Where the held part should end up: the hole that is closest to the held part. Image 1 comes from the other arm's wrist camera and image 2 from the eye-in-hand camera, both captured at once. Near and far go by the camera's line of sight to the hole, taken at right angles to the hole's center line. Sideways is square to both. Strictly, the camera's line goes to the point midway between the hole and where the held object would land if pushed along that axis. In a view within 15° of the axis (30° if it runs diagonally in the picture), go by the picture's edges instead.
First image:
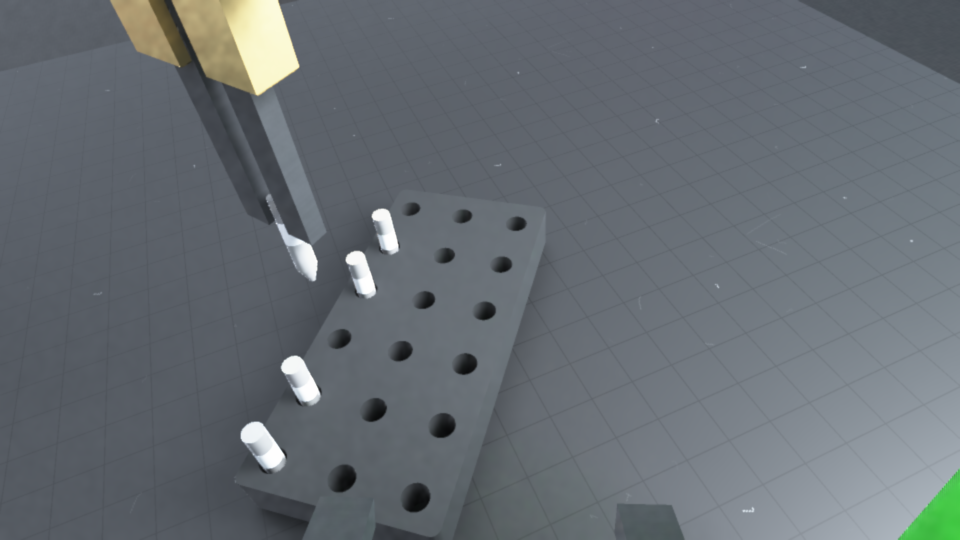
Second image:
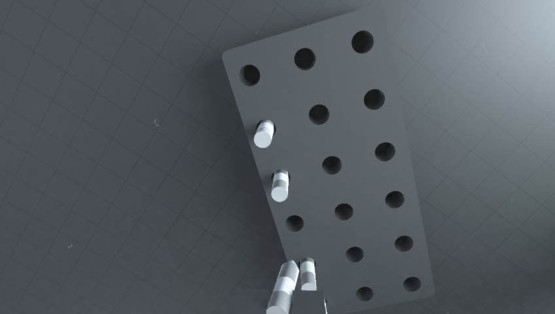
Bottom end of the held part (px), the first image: [312, 279]
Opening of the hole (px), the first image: [339, 338]
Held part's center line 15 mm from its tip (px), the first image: [302, 254]
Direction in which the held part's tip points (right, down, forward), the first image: [0.15, 0.79, 0.60]
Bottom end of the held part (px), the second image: [292, 262]
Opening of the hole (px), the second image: [294, 223]
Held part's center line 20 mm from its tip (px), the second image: [286, 282]
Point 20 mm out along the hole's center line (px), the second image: [294, 239]
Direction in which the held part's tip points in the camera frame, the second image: [0.19, -0.21, 0.96]
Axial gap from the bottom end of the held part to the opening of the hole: 45 mm
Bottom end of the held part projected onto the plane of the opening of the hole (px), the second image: [292, 223]
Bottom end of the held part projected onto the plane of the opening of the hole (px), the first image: [337, 337]
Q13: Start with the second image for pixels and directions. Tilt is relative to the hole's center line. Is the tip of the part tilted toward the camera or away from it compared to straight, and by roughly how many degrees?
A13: Away from the camera, 6°
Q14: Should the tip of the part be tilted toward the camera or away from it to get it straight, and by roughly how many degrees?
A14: Toward the camera, 6°
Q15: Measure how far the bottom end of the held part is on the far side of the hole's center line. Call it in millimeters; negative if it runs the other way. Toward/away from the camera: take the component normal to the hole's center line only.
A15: 0
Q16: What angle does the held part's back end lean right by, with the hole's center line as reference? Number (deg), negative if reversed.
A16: -9
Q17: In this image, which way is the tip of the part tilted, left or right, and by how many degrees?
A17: Right, 9 degrees
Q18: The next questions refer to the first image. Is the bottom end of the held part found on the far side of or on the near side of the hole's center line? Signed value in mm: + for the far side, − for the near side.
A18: 2
